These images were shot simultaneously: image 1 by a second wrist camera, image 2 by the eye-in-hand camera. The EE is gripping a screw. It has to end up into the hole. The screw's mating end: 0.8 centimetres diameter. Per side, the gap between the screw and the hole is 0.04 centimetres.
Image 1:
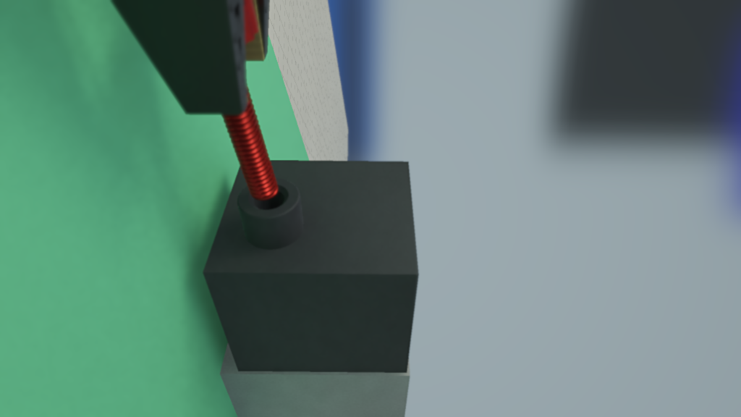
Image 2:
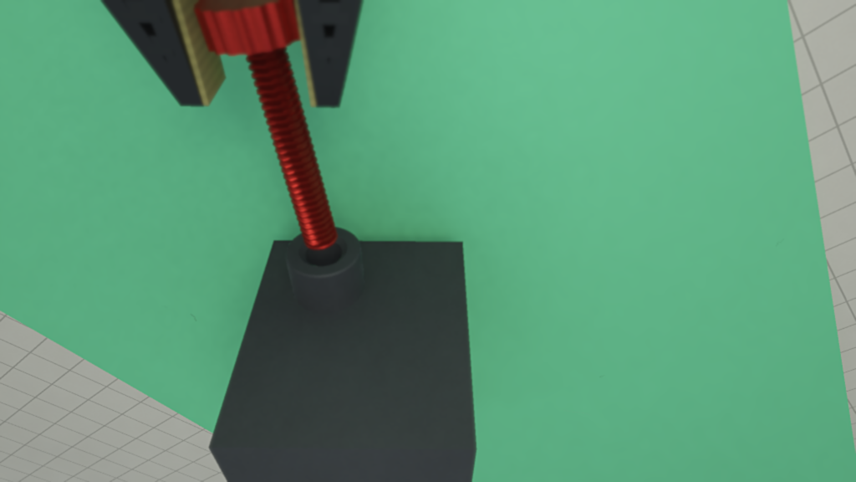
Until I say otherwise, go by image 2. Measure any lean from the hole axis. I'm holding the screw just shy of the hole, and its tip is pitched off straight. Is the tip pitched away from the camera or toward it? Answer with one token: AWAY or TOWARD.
TOWARD
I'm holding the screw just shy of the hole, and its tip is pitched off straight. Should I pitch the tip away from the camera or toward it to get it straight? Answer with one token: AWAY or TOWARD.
AWAY
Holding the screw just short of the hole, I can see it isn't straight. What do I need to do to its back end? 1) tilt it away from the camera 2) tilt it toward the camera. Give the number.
2
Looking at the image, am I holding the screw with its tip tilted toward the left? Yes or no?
No
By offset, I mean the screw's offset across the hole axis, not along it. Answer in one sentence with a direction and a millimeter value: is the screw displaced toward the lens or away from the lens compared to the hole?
It is displaced 0.8 mm away from the lens.
